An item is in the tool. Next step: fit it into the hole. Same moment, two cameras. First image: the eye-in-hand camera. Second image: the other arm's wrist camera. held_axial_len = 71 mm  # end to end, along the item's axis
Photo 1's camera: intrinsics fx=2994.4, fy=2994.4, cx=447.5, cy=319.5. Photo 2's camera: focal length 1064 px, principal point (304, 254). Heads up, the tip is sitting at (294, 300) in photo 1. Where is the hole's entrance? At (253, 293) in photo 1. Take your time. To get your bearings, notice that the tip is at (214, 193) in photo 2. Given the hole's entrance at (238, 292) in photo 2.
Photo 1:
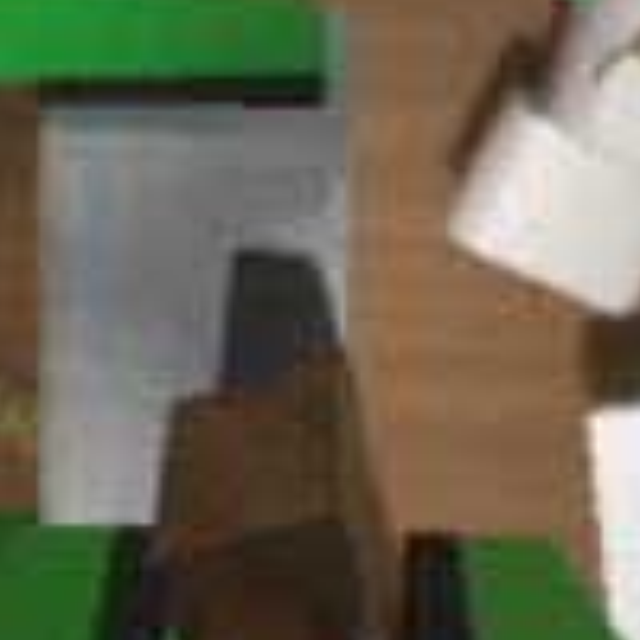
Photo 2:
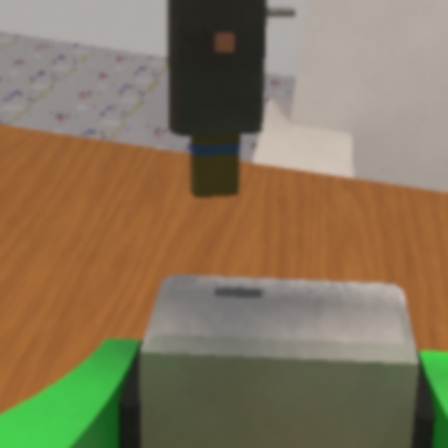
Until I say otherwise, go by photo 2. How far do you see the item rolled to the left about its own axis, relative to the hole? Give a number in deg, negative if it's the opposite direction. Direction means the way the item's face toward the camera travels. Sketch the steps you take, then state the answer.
Across its tip, its midline runs from (190, 194) to (237, 192)
Matched to the hole, that would run from (190, 192) to (238, 194)
So it's rolled about 18° to the right
Answer: -18

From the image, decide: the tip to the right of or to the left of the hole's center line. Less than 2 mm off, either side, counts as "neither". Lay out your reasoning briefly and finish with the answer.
Tip at (214, 193), hole at (238, 292)
Gap along the axis ≈ 10.9 mm
Pushed straight in, it lands at (213, 282)
Its miss has a component of 26.1 px to the left
Scale that way ≈ 8.71 px/mm
Offset = 26.1 / 8.71 = 3.0 mm
Answer: left

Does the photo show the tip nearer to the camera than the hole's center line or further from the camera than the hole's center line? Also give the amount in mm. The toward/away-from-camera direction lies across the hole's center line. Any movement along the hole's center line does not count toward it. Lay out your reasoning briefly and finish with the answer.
Photo 2: tip at (214, 193), hole at (238, 292)
Photo 1: tip at (294, 300), hole at (253, 293)
Let g be the gap along the axis, d the offset away from photo 2's camera, and s the offset to the right in photo 2
s ≈ -3.0 mm
In photo 2 it looks 11.0 mm out along the axis: 0.91 g + 0.41 d + 0.01 s = 11.0
In photo 1 it looks 2.3 mm across the axis (right is positive): 0.99 d + 0.1 s = 2.3
Solving: g = 10.9 mm, d = 2.6 mm
Answer: further, 2.6 mm
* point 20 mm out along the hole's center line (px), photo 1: (245, 406)
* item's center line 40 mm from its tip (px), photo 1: (285, 579)
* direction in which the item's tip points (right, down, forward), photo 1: [-0.04, -0.32, 0.95]
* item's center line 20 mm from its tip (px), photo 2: (217, 13)
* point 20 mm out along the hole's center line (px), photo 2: (243, 121)
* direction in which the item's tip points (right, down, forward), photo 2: [-0.05, 0.93, 0.37]
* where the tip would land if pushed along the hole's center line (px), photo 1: (295, 244)

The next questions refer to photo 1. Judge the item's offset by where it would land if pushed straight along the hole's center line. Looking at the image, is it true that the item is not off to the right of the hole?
No

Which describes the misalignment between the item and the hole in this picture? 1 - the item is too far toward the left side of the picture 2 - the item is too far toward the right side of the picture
2
